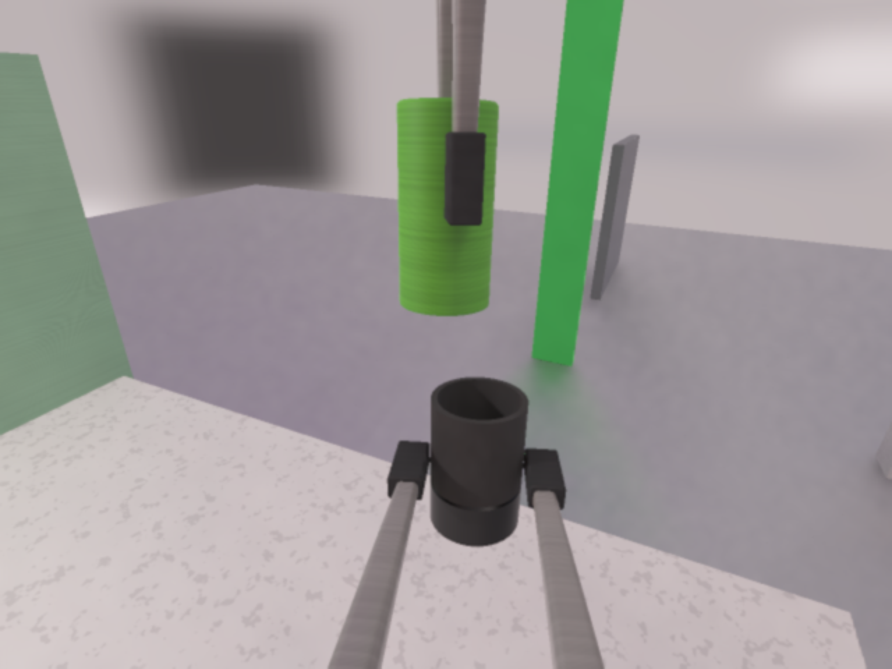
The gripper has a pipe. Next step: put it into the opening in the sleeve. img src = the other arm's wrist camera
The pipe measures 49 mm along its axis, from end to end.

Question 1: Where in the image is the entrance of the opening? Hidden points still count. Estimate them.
(479, 398)
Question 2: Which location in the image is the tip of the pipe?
(444, 301)
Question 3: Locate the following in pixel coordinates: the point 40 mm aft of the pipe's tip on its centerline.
(447, 144)
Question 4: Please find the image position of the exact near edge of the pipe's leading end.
(442, 316)
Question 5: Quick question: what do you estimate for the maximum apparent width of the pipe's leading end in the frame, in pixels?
89 px
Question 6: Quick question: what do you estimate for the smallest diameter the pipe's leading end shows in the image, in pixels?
27 px
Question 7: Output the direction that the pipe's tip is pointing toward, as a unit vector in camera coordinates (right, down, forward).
[-0.02, 0.93, 0.36]
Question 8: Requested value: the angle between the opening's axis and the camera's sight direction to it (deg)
62 degrees
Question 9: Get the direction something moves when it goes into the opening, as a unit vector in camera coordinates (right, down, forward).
[-0.02, 0.93, 0.36]
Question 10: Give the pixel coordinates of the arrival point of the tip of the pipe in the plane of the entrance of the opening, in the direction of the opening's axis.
(442, 398)
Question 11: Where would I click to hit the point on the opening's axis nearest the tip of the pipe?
(484, 301)
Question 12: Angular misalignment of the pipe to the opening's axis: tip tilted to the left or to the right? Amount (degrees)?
0 degrees
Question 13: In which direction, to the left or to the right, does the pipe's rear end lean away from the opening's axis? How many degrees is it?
0 degrees
